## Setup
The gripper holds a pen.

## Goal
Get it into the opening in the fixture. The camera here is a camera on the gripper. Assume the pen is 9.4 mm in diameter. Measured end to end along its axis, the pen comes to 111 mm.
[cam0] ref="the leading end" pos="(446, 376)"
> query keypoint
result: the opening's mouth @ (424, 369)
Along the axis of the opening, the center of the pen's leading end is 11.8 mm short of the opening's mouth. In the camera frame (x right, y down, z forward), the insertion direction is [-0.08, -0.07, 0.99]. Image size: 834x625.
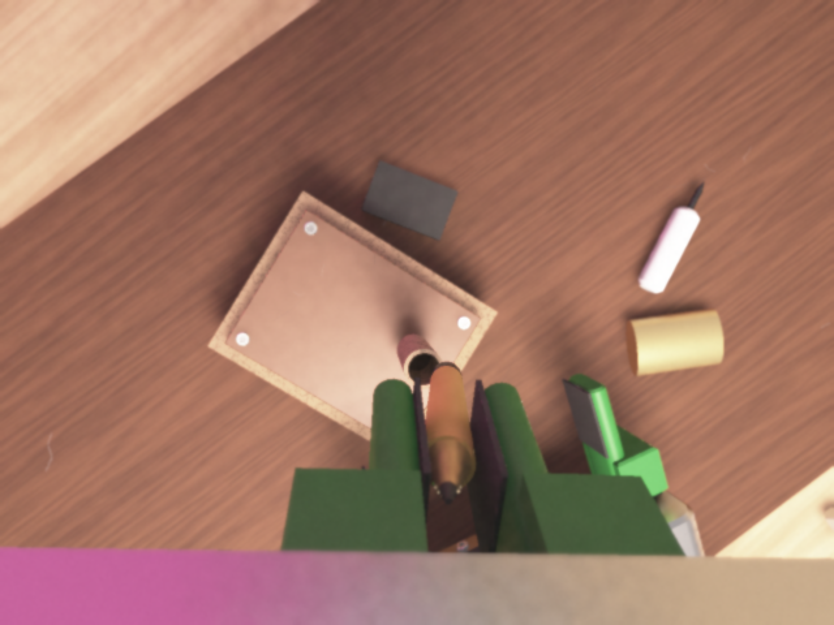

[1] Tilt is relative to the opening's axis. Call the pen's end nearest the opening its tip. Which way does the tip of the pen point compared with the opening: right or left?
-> Right
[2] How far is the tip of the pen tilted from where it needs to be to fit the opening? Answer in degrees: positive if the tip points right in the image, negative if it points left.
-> +7.0°
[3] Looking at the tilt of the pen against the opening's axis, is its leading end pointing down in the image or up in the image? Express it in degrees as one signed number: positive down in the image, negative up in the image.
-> 0.4
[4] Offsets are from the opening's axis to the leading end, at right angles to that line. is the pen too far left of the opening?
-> no
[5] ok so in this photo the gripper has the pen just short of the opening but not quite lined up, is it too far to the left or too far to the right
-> too far to the right
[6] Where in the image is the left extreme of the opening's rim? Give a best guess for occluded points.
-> (407, 369)
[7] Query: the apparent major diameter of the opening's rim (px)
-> 33 px
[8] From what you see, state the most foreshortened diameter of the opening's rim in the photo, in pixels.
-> 32 px
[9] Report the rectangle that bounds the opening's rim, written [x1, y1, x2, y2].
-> [407, 353, 440, 385]
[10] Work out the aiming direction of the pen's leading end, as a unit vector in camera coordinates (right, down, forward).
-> [0.04, -0.06, 1.00]
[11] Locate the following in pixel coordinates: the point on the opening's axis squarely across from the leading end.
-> (427, 375)
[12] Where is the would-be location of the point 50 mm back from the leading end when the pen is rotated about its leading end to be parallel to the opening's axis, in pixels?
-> (473, 411)
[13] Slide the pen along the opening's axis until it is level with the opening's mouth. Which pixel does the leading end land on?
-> (442, 370)
